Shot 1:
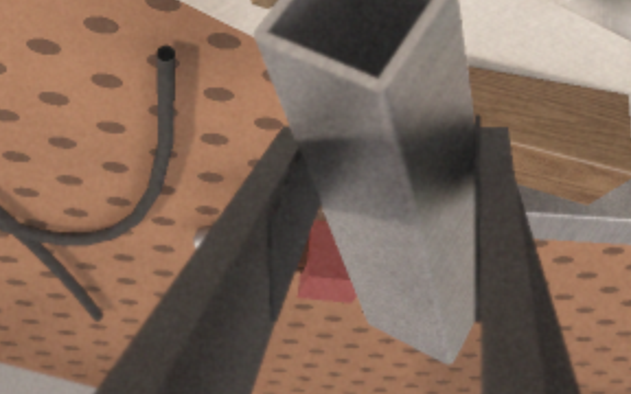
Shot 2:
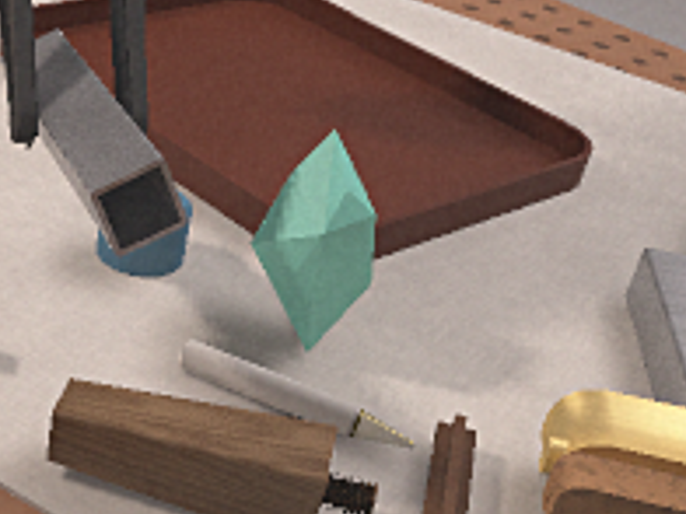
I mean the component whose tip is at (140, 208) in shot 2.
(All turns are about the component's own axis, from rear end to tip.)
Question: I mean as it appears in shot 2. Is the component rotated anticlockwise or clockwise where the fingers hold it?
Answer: anticlockwise
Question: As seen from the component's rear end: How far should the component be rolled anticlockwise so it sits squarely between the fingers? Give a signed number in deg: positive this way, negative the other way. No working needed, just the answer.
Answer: 27
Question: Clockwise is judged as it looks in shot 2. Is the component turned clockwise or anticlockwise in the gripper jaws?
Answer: anticlockwise
